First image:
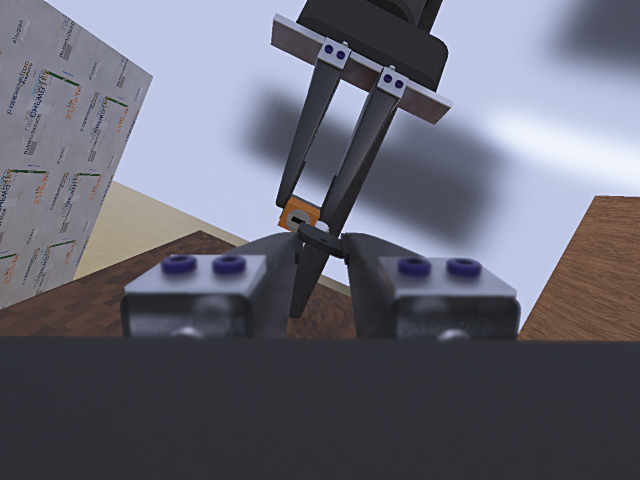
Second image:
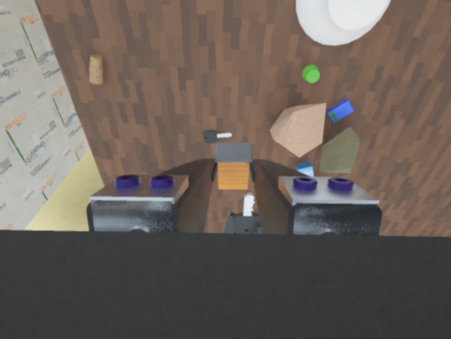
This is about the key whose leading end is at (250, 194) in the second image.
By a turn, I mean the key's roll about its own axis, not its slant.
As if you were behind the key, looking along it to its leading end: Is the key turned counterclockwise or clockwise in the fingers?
Clockwise
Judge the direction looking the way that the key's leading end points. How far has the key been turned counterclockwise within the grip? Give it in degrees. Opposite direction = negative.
-25
